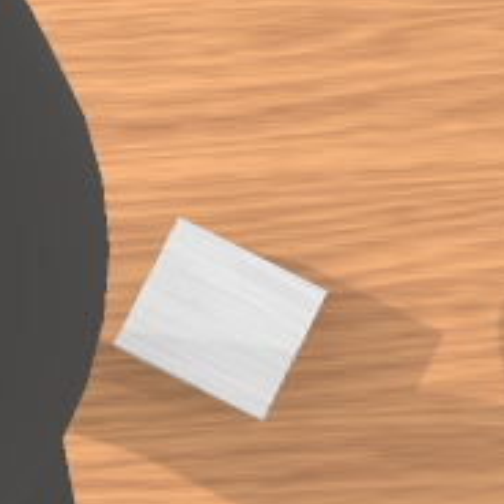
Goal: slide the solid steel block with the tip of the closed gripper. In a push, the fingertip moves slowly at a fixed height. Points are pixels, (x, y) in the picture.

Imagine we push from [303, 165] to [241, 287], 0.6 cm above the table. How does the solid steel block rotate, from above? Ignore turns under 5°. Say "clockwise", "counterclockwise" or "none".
none

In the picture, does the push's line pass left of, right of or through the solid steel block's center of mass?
Through it

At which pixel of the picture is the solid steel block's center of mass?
[222, 322]

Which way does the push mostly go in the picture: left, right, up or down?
down
